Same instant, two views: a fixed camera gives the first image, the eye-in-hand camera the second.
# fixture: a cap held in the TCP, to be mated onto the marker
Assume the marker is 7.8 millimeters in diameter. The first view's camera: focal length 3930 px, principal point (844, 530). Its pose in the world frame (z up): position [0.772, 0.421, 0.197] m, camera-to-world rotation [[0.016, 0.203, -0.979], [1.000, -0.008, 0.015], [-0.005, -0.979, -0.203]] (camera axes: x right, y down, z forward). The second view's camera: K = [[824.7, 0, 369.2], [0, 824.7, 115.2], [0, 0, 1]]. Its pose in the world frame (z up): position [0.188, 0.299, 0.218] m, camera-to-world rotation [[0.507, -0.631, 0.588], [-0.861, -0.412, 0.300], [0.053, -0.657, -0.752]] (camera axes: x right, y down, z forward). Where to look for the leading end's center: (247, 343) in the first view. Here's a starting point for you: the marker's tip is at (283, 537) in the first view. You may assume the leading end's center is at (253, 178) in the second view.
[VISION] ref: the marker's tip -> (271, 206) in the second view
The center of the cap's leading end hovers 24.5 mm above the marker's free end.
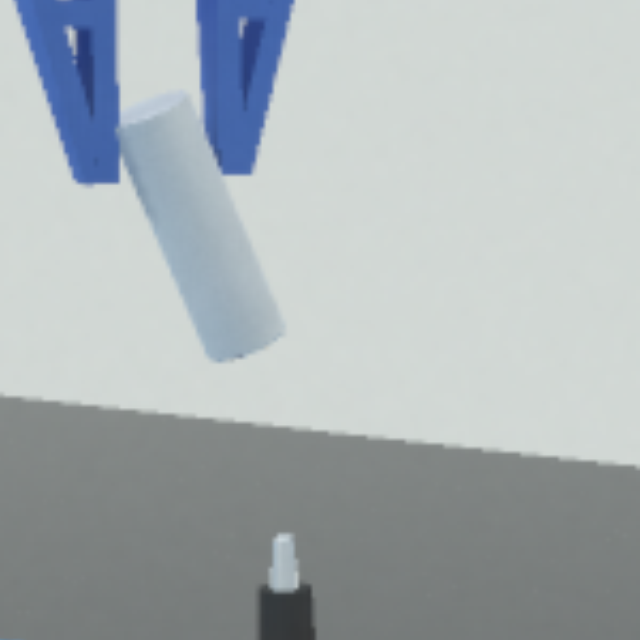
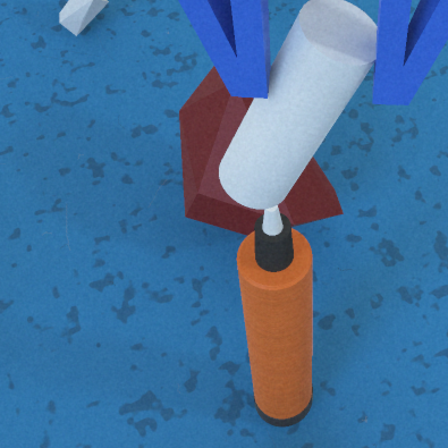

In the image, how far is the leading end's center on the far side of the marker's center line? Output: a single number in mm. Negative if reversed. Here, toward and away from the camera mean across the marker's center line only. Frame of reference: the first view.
11.2
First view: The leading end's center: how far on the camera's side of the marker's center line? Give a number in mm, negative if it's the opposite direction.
-11.2
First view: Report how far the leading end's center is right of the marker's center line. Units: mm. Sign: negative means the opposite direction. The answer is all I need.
-3.8
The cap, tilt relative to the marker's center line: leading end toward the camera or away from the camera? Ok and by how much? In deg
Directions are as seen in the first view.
8 degrees away
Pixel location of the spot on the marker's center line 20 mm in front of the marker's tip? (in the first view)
(278, 389)
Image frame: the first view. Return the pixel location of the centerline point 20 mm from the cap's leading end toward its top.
(190, 209)
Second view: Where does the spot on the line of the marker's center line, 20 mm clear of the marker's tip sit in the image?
(267, 138)
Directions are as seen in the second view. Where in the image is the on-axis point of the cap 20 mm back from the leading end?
(300, 100)
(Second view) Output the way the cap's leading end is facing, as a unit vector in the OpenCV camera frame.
[-0.42, 0.59, 0.69]
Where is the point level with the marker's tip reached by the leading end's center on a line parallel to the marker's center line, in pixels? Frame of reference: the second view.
(261, 261)
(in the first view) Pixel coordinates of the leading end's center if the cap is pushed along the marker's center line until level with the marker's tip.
(254, 521)
